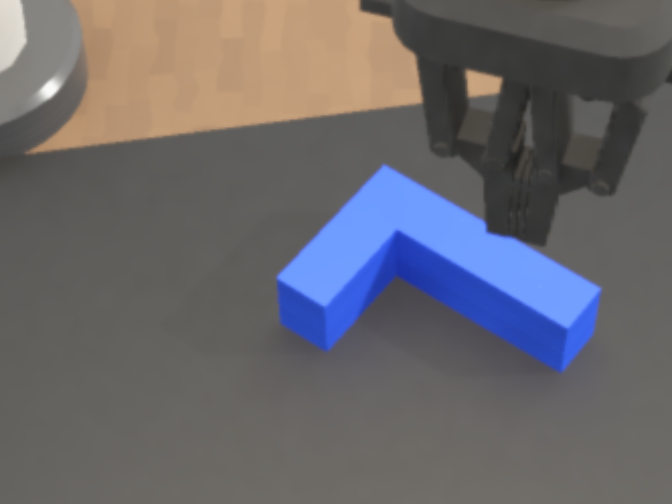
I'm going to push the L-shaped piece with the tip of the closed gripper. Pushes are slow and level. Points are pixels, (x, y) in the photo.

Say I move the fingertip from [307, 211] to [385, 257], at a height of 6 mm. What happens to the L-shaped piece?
It slides along with almost no turn.
